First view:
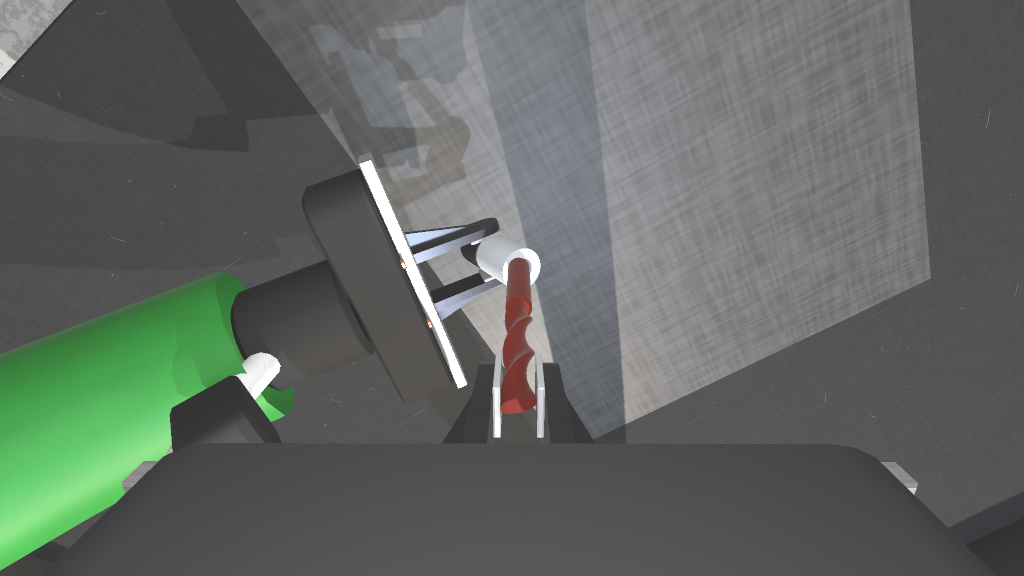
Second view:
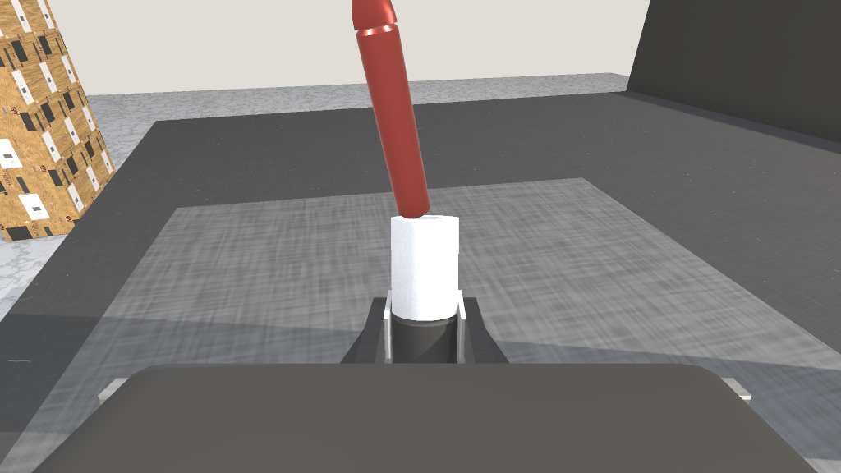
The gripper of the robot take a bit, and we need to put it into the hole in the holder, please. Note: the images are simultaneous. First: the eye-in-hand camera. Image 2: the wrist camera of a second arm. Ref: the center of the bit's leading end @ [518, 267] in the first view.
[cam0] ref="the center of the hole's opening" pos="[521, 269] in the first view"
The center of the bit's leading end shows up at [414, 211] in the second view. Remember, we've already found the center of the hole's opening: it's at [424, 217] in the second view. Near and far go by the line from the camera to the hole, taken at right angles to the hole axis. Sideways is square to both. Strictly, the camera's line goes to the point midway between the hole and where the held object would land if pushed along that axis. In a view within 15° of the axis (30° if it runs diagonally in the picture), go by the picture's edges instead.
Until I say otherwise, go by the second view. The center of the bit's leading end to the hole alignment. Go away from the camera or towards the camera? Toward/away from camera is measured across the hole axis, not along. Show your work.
The second view: leading end at [414, 211], hole at [424, 217]
The first view: leading end at [518, 267], hole at [521, 269]
Let g be the gap along the axis, d the offset away from the second view's camera, and s the offset to the right in the second view
s ≈ -3.0 mm
In the second view it looks 1.9 mm out along the axis: 1.0 g + 0.08 d = 1.9
In the first view it looks -0.2 mm across the axis (down is positive): -0.79 d + 0.61 s = -0.2
Solving: g = 2.1 mm, d = -2.1 mm
Answer: Away
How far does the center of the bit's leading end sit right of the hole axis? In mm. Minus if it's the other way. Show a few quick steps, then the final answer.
Leading end at [414, 211], hole at [424, 217]
Gap along the axis ≈ 2.1 mm
Pushed straight in, it lands at [414, 218]
Its miss has a component of 10.1 px left
Scale that way ≈ 3.41 px/mm
Offset = 10.1 / 3.41 = 3.0 mm
Answer: -3.0
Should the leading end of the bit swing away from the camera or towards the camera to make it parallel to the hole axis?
Towards
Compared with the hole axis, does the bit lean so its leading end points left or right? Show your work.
Leading end at [414, 211]
30 mm back along its center line: [393, 109]
If it were straight, that would be at [414, 104]
The difference has a component of 18.9 px left
At about 3.8 px/mm, that's 18.9 / 3.8 = 5.0 mm
Its back end leans asin(5.0 / 30) = 10° that way, so its leading end points right
Answer: Right
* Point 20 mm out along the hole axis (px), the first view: [545, 282]
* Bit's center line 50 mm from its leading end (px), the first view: [518, 310]
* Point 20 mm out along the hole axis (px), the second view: [424, 149]
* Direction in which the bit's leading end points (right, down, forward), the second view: [0.16, 0.80, 0.57]
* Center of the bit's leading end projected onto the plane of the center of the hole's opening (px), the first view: [516, 265]
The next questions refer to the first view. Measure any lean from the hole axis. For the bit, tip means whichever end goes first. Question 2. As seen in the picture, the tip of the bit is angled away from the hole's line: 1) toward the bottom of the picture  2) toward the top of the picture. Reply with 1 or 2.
2
